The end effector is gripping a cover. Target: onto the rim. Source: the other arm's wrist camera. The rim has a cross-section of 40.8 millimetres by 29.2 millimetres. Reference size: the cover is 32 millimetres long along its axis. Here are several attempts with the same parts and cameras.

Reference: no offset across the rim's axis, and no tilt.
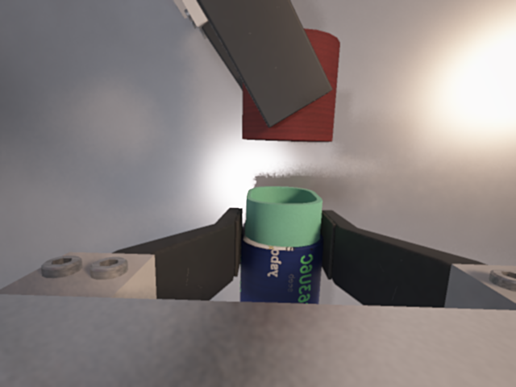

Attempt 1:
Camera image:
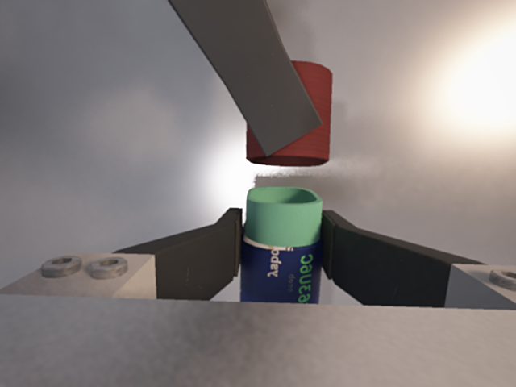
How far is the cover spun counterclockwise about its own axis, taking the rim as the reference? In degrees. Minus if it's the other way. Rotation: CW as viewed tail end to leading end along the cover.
-4.1

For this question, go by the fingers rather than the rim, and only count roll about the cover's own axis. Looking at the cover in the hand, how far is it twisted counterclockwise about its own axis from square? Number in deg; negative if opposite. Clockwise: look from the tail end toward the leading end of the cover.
0.0

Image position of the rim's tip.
(282, 194)

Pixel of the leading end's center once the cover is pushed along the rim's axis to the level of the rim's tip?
(284, 191)

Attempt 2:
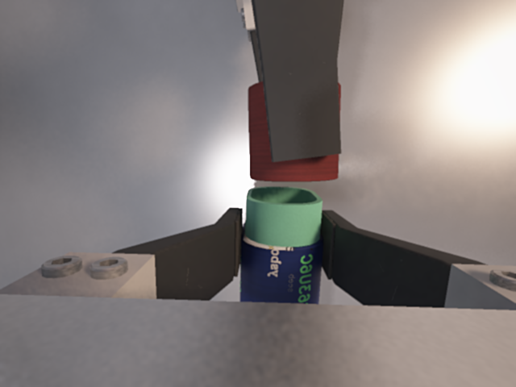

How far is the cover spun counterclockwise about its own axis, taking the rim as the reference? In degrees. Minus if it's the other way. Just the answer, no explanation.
0.0

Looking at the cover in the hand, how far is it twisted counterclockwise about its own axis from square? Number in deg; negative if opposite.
0.0

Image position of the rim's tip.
(282, 194)

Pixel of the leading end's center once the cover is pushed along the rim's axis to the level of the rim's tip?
(290, 194)

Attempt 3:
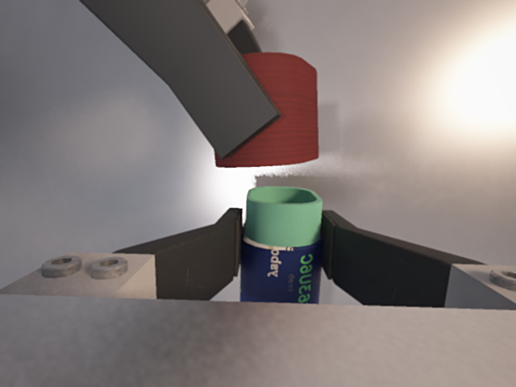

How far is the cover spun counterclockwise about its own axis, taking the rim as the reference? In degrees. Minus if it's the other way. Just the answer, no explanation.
-26.7

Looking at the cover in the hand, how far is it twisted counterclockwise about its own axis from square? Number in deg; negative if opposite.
-10.0

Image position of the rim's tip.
(282, 194)

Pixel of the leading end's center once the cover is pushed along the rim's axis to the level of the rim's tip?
(268, 196)

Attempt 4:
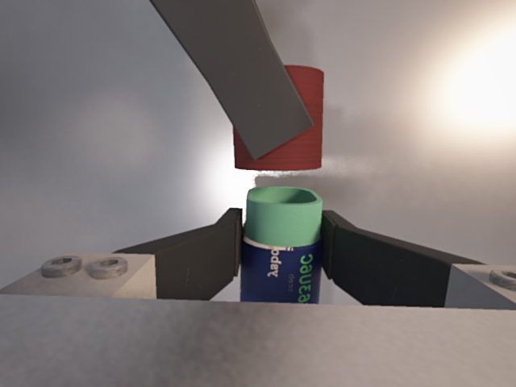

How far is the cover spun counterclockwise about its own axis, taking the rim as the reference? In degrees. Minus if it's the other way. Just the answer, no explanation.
-3.0

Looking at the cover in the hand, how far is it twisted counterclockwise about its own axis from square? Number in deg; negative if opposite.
0.0

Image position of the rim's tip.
(282, 194)

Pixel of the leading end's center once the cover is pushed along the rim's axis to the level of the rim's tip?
(276, 193)

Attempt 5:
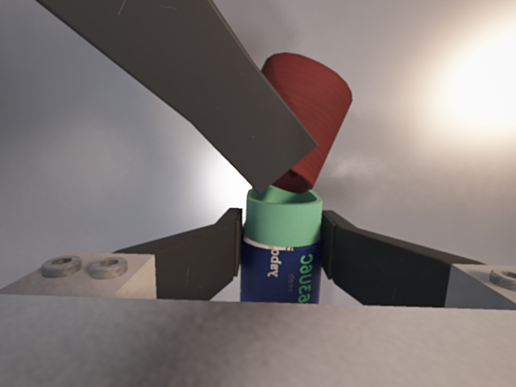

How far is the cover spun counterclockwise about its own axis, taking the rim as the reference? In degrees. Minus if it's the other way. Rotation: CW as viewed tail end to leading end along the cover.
0.0

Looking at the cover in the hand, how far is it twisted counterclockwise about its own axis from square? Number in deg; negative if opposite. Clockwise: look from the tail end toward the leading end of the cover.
-7.5

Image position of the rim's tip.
(282, 194)

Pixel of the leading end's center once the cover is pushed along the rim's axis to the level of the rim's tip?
(264, 199)

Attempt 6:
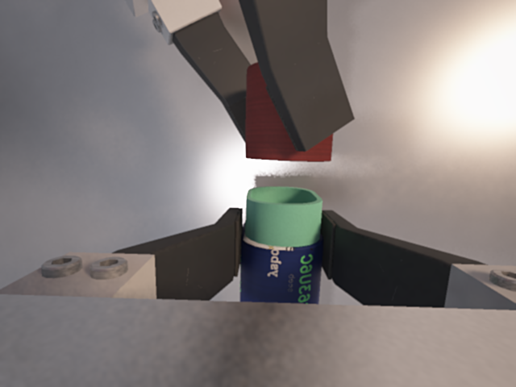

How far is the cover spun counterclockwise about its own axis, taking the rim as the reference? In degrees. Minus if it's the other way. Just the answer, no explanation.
1.9

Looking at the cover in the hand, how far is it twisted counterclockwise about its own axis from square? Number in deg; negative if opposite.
-19.1

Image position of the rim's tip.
(282, 194)

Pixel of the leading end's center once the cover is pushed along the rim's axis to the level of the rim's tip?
(283, 192)

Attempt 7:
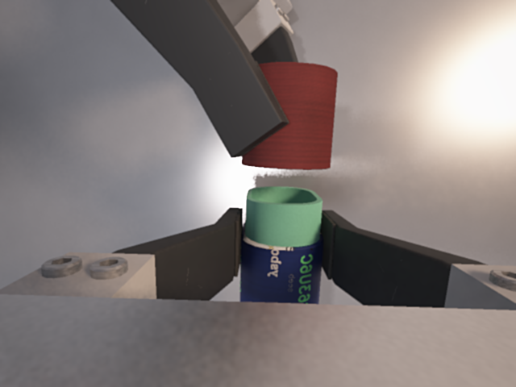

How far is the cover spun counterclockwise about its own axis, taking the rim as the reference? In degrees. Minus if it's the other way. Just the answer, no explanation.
-0.3

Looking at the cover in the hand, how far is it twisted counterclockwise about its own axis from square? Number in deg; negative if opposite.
27.1

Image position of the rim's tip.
(282, 194)

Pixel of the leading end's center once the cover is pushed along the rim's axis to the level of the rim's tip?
(282, 194)
